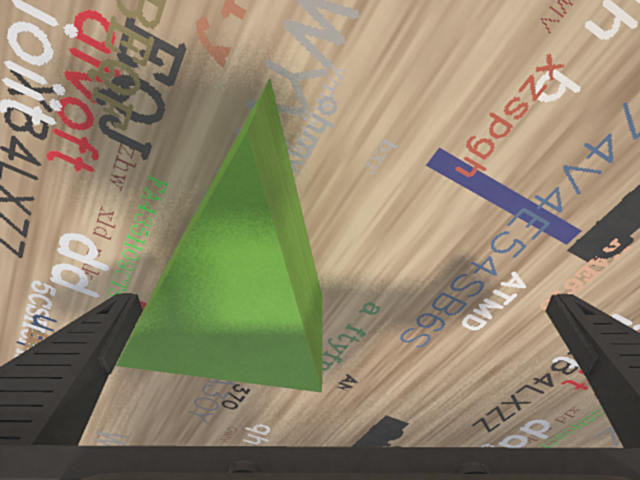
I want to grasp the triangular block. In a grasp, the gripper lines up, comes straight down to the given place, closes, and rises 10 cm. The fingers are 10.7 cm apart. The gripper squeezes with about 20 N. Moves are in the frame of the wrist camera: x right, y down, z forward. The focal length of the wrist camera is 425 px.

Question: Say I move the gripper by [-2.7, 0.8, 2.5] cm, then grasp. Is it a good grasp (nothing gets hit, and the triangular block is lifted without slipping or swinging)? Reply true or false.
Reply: true

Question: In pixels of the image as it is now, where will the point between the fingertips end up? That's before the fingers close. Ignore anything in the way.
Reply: [254, 316]

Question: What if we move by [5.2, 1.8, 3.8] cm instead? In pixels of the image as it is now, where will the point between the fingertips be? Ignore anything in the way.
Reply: [485, 338]

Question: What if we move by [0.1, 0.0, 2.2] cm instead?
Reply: [342, 291]

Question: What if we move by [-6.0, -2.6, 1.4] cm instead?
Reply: [140, 208]

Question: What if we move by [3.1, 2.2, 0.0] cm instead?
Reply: [460, 385]
